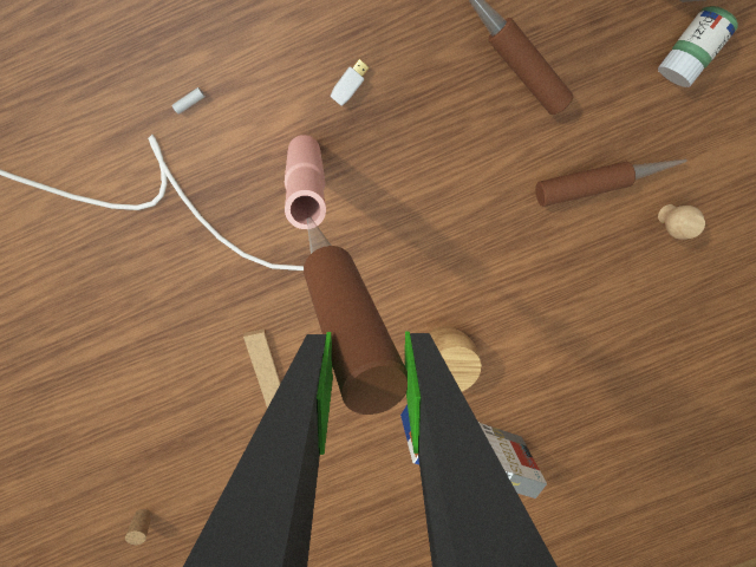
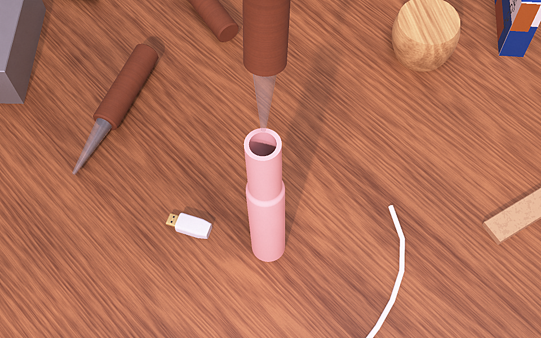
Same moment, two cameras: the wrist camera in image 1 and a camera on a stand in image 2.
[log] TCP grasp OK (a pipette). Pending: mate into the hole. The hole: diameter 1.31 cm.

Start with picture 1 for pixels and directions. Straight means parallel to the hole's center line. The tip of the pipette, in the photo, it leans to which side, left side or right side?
left

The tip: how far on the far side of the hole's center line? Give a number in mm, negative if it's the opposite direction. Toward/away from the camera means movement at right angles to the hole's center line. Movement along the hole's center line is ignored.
1.2

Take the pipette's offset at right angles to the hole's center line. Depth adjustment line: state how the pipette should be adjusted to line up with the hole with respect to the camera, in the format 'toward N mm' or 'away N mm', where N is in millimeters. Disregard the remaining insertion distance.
toward 1.2 mm

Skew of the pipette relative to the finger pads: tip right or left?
Left

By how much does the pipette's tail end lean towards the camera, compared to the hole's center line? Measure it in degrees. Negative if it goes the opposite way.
-6

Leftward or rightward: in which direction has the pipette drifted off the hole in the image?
Rightward
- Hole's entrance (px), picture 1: [305, 210]
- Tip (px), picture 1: [309, 219]
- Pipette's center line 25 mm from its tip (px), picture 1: [319, 245]
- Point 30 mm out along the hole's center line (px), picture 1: [305, 233]
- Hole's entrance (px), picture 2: [262, 144]
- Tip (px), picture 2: [263, 130]
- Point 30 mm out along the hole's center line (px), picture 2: [260, 109]
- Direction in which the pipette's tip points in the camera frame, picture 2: [-0.02, 0.61, 0.79]
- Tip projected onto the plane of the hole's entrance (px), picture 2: [264, 140]
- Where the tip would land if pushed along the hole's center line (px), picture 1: [309, 212]

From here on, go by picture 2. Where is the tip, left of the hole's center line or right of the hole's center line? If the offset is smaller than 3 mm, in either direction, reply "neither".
neither
